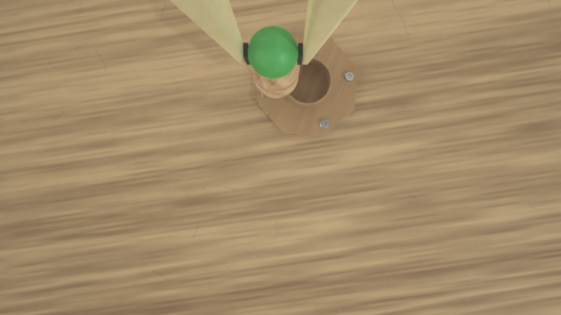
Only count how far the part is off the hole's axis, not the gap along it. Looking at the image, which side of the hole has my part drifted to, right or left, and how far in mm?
Left, 20.2 mm
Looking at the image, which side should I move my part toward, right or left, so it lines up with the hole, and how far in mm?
Right, 20.2 mm
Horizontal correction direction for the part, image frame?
right
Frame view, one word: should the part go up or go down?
down
